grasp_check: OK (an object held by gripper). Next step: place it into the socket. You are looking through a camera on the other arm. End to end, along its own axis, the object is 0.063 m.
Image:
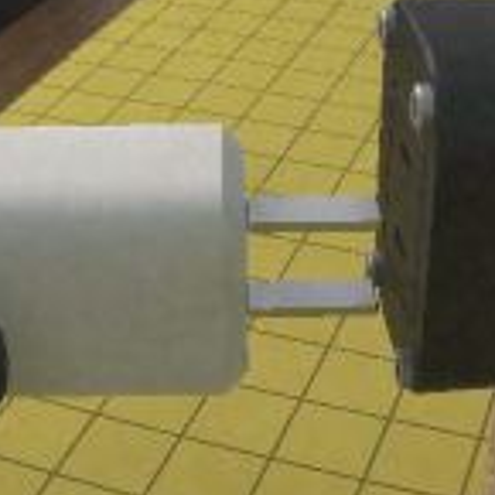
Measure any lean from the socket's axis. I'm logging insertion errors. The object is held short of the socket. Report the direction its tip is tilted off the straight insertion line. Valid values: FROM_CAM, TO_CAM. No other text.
TO_CAM
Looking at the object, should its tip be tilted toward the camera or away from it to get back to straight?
away
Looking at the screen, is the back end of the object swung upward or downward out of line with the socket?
upward
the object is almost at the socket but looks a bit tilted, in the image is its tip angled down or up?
its tip is angled down.
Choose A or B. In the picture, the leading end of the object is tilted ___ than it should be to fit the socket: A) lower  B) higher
A
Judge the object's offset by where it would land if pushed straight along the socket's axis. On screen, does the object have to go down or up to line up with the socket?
Up
